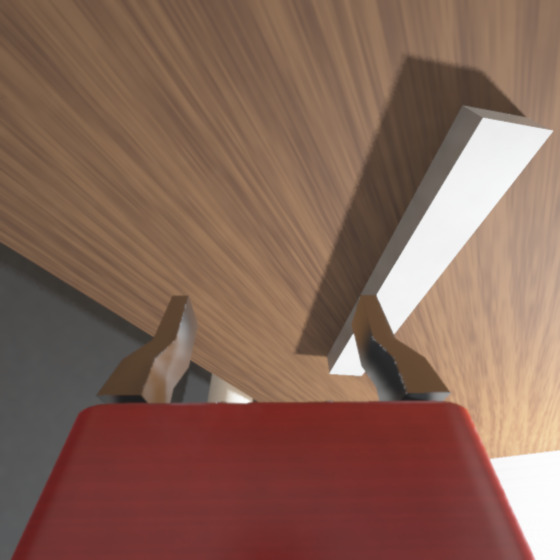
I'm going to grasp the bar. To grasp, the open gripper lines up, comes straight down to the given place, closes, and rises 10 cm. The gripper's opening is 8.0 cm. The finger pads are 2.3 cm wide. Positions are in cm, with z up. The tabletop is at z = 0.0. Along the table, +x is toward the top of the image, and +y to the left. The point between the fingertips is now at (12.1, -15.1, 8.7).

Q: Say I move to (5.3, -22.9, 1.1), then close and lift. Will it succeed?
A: No

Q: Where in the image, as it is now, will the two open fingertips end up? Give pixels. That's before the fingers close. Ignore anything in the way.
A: (320, 288) and (413, 288)

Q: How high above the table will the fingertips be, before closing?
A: 1.1 cm

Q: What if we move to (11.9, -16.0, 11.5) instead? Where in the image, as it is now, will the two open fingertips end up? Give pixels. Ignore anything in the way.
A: (202, 364) and (388, 363)

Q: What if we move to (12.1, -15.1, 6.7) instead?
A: (201, 282) and (348, 281)

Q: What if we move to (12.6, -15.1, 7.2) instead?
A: (197, 282) and (352, 282)

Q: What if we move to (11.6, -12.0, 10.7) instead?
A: (120, 354) and (296, 353)

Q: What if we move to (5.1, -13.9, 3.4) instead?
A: (210, 313) and (311, 312)

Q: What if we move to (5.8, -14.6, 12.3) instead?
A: (196, 431) and (338, 430)

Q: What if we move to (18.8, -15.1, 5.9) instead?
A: (170, 146) and (374, 147)
